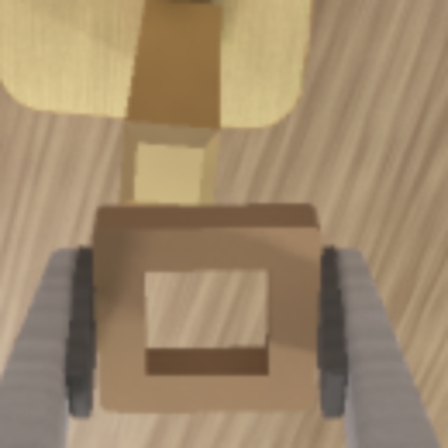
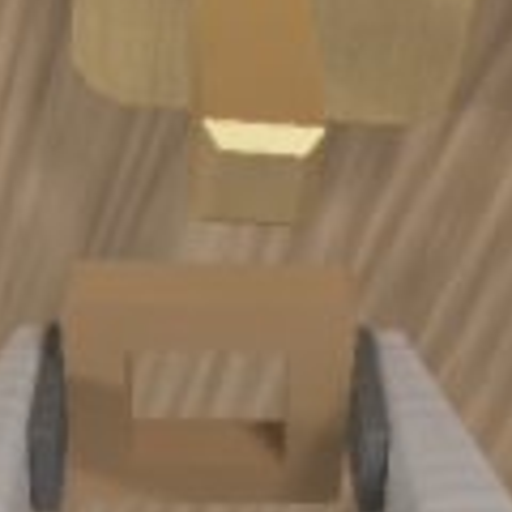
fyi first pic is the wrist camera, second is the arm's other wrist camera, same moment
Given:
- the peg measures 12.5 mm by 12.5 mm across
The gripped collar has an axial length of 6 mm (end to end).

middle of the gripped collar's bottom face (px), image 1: [206, 297]
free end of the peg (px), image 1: [168, 174]
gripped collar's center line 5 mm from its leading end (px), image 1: [207, 322]
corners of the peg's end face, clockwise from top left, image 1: [137, 143], [203, 148], [198, 205], [133, 200]
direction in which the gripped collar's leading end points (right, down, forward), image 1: [-0.01, -0.31, 0.95]
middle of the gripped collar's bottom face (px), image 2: [208, 364]
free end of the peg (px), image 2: [258, 186]
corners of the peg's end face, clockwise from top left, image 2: [220, 149], [305, 155], [294, 223], [212, 217]
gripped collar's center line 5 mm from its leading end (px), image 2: [207, 405]
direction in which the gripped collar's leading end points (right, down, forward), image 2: [-0.01, -0.62, 0.78]
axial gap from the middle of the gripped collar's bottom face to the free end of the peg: 0.0276 m
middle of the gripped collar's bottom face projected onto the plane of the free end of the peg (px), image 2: [205, 182]
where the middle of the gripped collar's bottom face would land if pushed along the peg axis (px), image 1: [209, 179]
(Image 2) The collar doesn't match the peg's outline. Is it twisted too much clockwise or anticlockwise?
anticlockwise
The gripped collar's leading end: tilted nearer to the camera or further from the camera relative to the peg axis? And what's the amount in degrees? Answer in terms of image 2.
nearer, 2°
